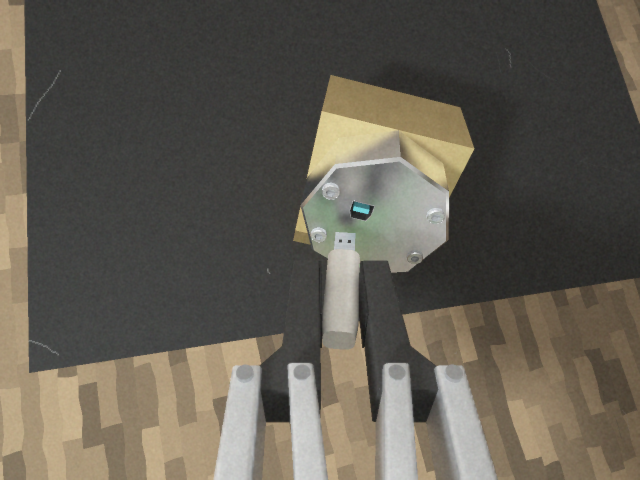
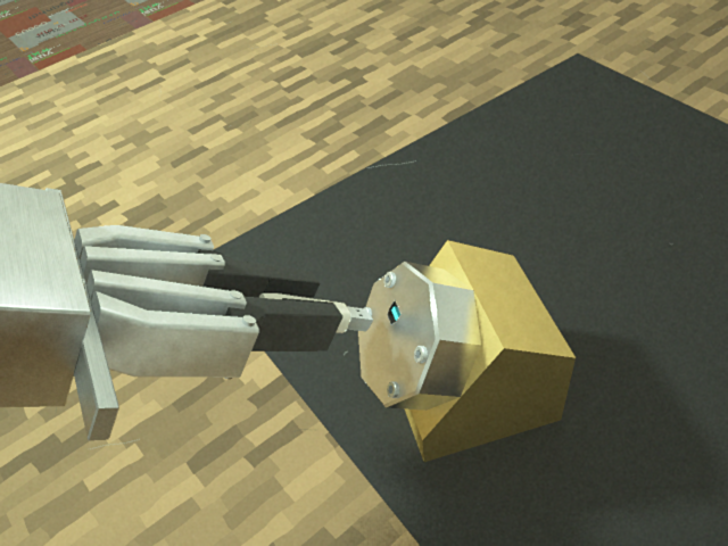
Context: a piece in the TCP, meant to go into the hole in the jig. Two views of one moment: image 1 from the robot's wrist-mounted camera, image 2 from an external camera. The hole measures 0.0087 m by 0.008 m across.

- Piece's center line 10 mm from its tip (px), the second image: (347, 318)
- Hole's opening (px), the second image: (393, 313)
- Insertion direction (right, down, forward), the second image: [0.85, 0.15, 0.51]

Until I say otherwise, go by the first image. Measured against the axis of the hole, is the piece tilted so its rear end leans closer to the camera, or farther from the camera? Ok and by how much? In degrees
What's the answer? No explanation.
0 deg
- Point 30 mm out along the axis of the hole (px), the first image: (358, 262)
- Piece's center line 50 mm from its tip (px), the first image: (338, 339)
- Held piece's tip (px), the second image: (367, 321)
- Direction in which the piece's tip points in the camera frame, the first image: [0.09, -0.66, 0.74]

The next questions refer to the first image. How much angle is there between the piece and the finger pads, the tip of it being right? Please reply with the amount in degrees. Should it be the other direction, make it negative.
5
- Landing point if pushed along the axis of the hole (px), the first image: (346, 228)
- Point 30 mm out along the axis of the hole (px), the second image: (332, 304)
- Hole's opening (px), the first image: (361, 211)

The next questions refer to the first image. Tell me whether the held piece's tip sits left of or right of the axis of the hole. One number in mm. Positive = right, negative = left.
-6

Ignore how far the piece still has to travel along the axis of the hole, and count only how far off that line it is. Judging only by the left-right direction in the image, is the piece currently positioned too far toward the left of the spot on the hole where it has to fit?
Yes
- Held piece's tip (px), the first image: (345, 239)
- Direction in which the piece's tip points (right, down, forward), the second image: [0.84, 0.14, 0.53]

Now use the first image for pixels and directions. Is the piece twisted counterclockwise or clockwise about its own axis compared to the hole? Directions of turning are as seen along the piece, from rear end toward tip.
Counterclockwise

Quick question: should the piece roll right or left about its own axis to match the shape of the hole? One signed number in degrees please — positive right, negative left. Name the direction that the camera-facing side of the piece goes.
11

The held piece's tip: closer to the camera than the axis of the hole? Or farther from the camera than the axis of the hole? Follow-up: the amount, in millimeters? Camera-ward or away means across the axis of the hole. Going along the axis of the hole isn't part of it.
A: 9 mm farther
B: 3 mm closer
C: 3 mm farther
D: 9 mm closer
A

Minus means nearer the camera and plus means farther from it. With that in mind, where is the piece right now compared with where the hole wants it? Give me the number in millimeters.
+9 mm
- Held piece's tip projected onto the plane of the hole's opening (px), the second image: (380, 323)

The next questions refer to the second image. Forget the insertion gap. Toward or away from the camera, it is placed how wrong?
Too far away from the camera

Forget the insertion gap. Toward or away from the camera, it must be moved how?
Toward the camera
